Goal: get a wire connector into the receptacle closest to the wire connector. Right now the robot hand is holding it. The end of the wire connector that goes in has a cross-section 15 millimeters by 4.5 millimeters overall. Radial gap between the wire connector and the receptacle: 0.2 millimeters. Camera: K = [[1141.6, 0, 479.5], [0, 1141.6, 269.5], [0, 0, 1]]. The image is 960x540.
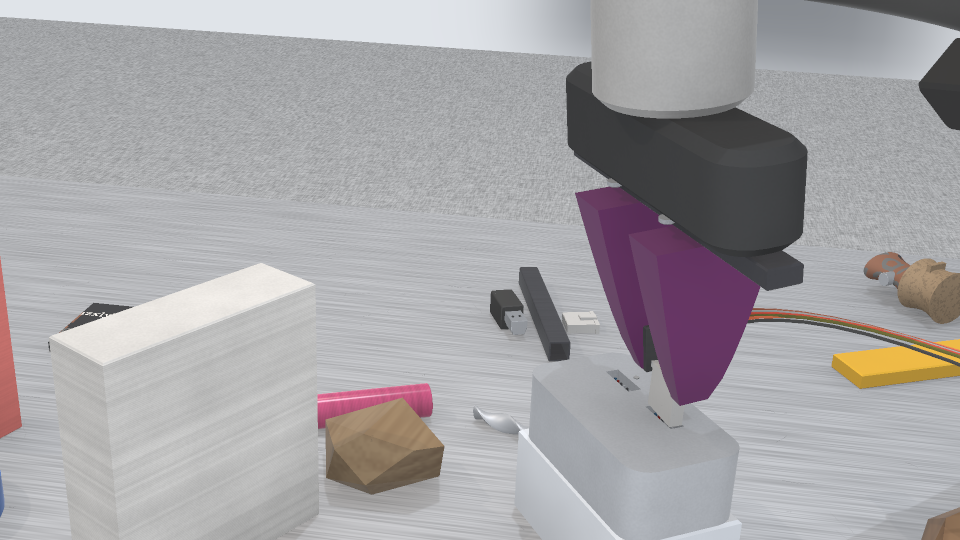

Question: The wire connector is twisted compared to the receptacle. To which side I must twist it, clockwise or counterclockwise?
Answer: Counterclockwise
